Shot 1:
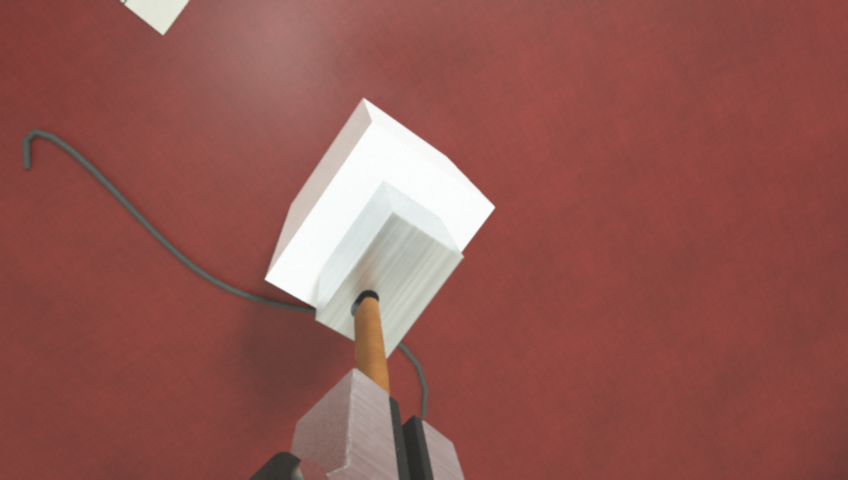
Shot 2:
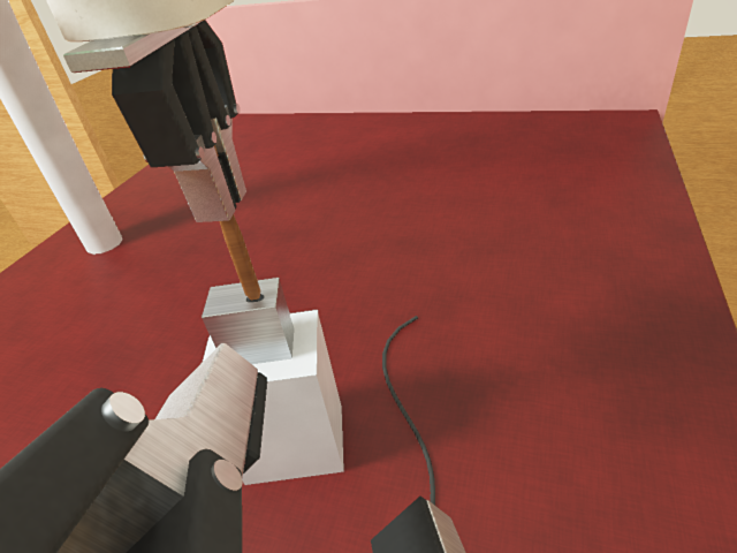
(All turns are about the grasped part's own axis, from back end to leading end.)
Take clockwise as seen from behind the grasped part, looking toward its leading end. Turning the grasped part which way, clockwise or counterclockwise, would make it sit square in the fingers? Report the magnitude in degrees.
clockwise, 10 degrees
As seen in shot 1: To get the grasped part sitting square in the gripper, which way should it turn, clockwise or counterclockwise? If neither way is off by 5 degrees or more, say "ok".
clockwise
